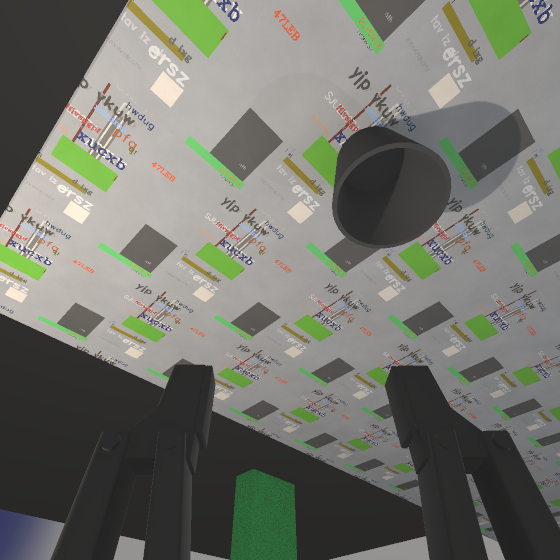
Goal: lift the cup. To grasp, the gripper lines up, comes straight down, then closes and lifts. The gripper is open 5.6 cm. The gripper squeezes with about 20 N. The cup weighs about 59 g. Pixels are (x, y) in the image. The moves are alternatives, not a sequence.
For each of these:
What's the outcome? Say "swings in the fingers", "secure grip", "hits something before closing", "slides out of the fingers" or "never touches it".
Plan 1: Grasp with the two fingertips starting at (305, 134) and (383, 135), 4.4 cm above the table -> hits something before closing
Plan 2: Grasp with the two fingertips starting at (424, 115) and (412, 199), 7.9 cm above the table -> never touches it
